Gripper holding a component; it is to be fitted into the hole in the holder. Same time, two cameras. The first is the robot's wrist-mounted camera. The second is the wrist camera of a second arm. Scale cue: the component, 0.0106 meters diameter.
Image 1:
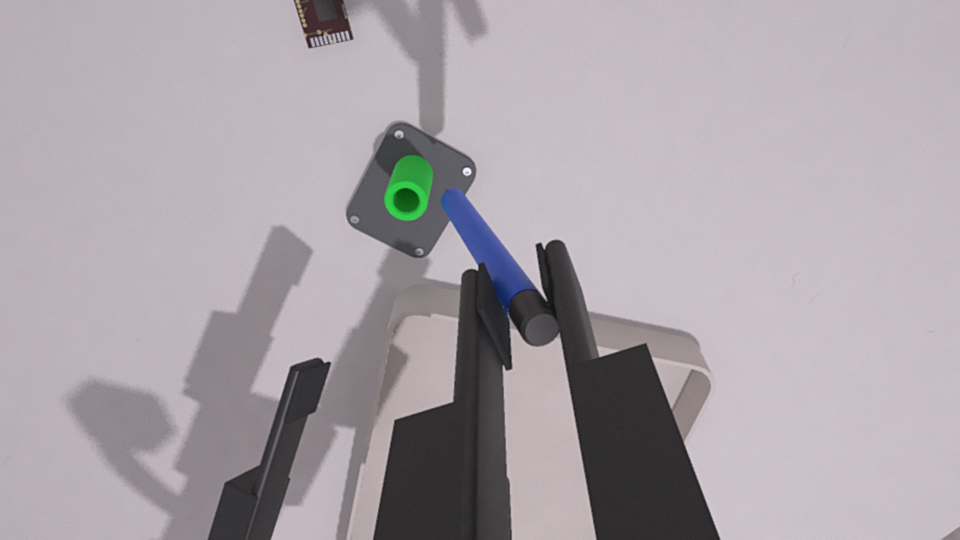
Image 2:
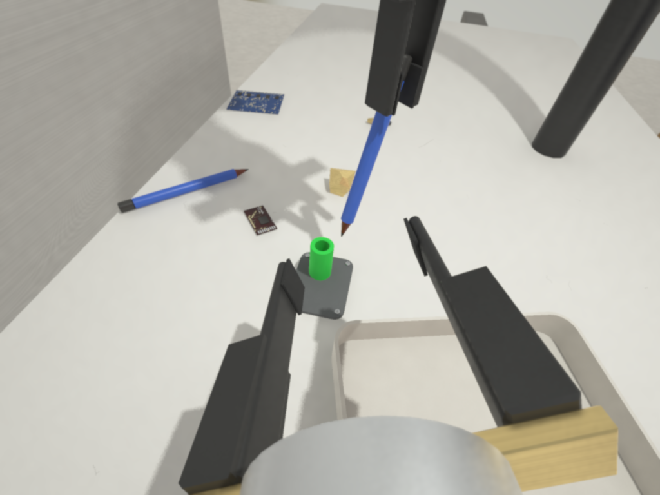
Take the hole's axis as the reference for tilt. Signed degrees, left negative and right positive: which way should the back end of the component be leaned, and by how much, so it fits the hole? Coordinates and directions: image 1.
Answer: -11°

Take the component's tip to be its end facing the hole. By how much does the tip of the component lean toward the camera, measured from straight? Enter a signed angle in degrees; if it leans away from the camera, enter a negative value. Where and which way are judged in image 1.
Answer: -10°

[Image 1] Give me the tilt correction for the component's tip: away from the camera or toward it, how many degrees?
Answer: Toward the camera, 10°

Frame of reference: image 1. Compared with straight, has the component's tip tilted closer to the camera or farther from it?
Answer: Farther from the camera.

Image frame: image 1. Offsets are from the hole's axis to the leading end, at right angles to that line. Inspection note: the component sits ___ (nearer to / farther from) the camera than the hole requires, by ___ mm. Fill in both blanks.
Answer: Nearer to, 9.1 mm

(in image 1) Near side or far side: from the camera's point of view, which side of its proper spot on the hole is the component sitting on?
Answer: Near side

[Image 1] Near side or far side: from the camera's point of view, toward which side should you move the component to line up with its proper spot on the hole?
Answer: Far side

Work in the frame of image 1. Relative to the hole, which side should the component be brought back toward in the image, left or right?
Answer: Left

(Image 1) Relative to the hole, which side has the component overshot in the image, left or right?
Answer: Right
